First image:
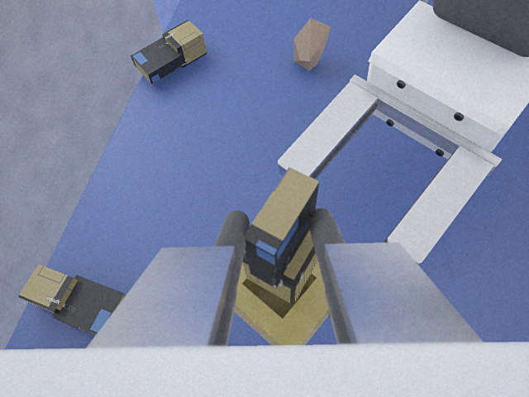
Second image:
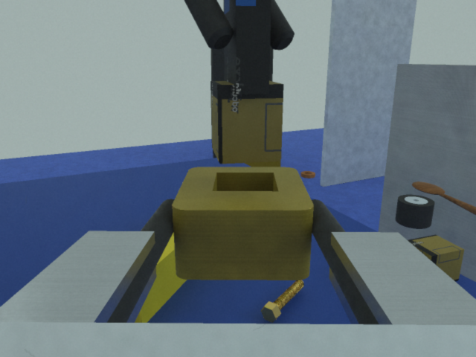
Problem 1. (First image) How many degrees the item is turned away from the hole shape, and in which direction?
10° counterclockwise
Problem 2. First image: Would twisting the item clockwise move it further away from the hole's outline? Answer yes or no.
No
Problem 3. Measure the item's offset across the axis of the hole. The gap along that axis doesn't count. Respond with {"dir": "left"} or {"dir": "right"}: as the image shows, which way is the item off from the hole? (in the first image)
{"dir": "right"}
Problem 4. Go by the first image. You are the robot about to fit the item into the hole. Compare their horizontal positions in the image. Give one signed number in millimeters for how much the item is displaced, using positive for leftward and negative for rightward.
-2 mm
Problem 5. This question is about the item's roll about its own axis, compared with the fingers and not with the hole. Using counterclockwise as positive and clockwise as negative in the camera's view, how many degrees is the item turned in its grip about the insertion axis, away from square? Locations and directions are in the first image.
-31°
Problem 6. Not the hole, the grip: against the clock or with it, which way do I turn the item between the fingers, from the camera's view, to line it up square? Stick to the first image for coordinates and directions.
against
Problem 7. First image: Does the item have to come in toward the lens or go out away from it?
in
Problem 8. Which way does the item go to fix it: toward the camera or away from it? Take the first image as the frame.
Toward the camera, 1 mm.
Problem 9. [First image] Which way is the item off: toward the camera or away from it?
Away from the camera, 1 mm.
